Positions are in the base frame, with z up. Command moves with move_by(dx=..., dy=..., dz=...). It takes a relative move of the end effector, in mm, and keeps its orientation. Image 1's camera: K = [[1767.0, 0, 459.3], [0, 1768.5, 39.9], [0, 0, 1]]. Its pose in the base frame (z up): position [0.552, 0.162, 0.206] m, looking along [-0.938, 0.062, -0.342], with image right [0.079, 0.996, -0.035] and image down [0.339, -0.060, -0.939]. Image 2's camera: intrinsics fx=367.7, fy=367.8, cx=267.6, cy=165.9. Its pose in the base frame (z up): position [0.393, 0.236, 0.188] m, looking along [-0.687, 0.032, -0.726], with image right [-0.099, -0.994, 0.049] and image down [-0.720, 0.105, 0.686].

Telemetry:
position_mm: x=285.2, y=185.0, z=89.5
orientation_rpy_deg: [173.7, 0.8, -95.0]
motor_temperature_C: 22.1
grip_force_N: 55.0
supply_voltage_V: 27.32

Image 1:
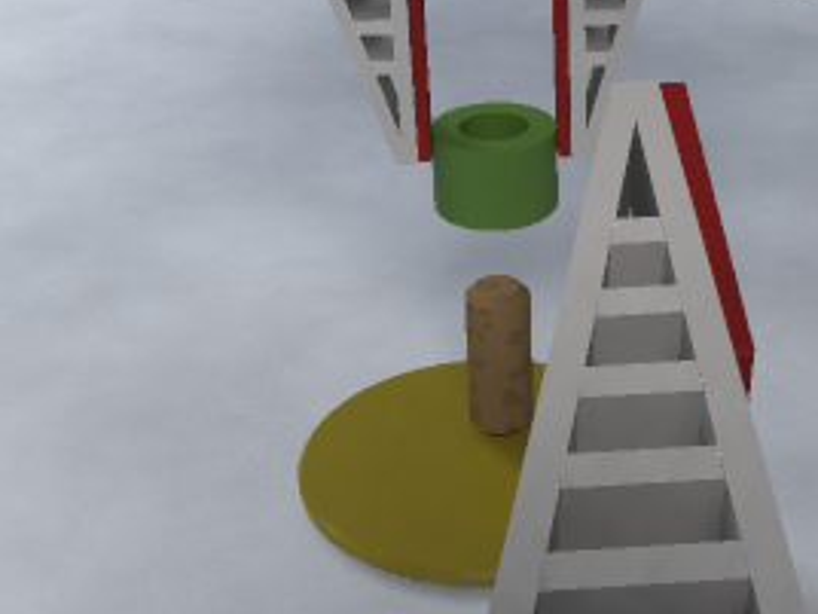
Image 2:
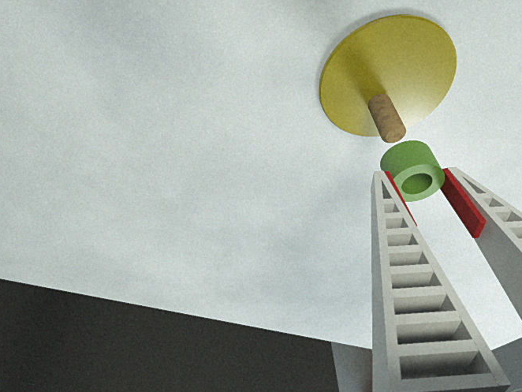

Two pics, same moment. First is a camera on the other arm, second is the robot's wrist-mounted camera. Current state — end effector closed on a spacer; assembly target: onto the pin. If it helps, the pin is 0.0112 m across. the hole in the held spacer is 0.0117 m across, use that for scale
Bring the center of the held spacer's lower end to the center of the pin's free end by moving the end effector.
move_by(dx=0.0, dy=-0.3, dz=-15.1)
